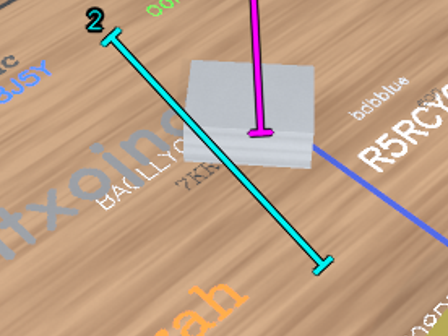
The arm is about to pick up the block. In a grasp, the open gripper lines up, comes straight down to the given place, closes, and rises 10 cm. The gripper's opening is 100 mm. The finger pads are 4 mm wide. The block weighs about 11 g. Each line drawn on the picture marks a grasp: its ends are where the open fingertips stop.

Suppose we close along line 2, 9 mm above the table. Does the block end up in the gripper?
No.
